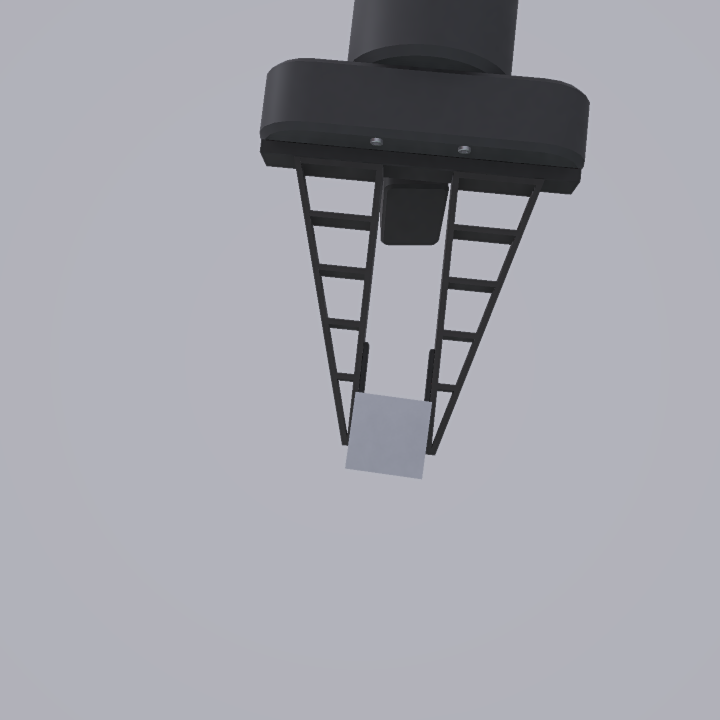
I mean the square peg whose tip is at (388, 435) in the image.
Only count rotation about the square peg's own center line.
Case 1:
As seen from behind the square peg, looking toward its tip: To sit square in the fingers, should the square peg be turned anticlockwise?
No

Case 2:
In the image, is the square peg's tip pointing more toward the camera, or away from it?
Toward

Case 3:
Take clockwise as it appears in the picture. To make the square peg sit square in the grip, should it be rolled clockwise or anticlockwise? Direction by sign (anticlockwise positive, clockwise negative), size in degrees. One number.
+2

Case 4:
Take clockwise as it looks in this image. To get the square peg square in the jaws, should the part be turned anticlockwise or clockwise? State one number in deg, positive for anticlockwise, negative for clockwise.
+2
